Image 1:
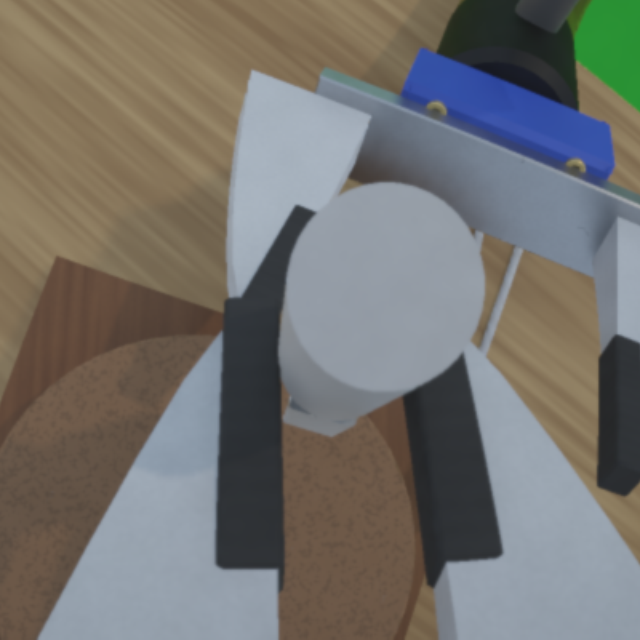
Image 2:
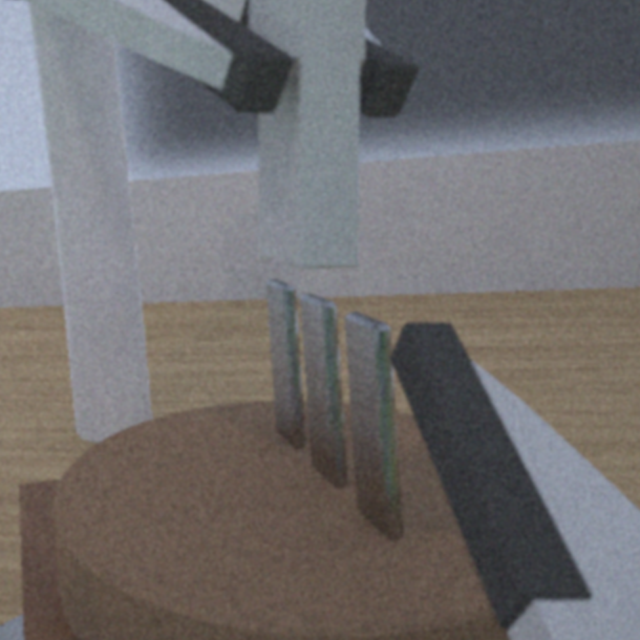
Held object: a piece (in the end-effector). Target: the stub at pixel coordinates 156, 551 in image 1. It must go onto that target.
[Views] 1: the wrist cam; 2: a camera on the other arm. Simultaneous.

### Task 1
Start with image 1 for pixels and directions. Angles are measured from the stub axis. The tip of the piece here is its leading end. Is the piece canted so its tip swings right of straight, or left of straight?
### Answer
Right
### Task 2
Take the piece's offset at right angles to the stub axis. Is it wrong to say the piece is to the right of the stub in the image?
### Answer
No
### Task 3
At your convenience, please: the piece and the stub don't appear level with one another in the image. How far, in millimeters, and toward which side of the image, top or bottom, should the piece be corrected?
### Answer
Toward the bottom, 25.5 mm
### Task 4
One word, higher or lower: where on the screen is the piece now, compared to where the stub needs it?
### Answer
higher
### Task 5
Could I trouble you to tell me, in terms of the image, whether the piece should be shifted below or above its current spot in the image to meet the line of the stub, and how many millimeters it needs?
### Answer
Below, 25.5 mm
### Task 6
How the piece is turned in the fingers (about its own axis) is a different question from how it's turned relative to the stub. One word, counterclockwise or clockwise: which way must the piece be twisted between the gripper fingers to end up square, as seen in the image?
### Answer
counterclockwise
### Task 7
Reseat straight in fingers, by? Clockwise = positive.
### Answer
-18°
